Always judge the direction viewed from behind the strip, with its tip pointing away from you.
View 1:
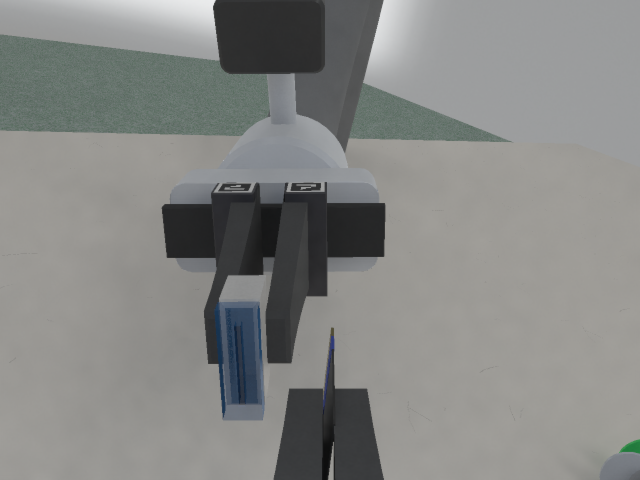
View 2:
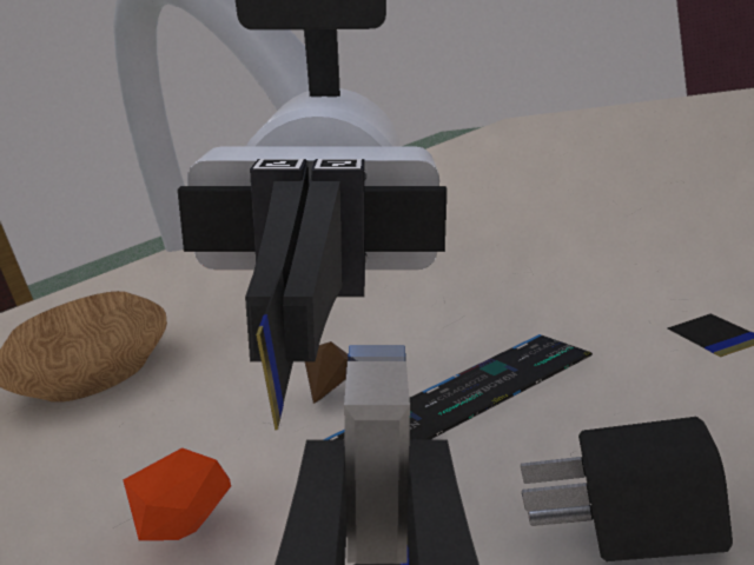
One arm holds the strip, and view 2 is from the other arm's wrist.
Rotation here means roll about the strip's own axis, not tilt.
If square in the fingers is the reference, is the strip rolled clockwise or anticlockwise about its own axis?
clockwise
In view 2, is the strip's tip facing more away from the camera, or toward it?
toward
